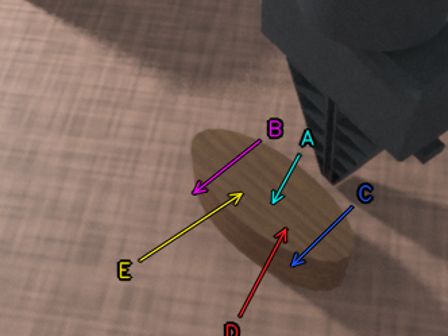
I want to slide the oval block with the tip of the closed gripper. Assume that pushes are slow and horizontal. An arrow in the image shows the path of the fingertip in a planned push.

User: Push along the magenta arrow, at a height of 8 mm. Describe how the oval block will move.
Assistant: It slides, and turns counterclockwise by about 40° (seen from above).
